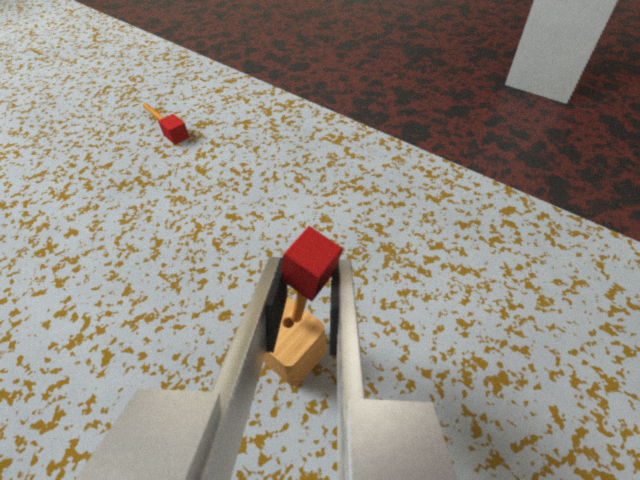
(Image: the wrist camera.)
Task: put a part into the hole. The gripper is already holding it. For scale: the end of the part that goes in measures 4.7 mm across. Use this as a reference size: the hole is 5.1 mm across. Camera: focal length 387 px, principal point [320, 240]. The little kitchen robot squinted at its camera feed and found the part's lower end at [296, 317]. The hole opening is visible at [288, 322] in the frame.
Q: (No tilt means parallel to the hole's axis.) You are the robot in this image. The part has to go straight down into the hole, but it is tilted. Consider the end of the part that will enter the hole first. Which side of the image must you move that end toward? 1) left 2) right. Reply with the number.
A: 2

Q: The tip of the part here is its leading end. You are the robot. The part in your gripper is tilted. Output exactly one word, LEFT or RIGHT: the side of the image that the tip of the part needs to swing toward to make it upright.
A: RIGHT

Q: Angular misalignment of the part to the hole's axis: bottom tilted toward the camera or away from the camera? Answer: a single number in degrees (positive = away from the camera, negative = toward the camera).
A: 10

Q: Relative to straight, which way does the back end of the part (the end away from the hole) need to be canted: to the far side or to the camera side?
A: Far side

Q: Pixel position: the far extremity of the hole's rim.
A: [287, 317]

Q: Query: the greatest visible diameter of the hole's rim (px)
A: 11 px

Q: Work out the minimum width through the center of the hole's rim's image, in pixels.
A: 10 px

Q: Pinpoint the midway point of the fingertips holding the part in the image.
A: [309, 278]

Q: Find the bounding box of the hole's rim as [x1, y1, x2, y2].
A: [283, 317, 294, 327]

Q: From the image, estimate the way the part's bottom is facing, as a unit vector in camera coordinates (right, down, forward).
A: [-0.14, 0.52, 0.84]

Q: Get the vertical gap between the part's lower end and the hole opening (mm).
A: 4.3 mm

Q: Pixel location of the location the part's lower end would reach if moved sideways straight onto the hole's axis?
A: [287, 317]

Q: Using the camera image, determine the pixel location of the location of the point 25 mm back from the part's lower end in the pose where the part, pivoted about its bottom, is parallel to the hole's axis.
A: [291, 287]

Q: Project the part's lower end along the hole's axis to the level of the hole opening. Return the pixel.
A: [297, 322]
